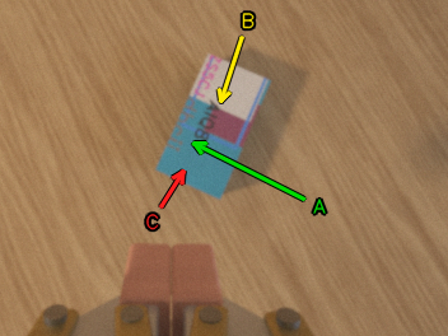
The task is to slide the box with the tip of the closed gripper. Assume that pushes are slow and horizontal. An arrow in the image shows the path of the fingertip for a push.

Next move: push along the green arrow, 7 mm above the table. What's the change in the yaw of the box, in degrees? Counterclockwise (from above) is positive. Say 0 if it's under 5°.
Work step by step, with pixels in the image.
The push goes from (303, 198) to (194, 143).
In the image, it goes mostly left.
The center of mass is at (211, 127).
The push's line passes below the center of mass.
Pushing left, below the center of mass, turns it clockwise.
Answer: -46
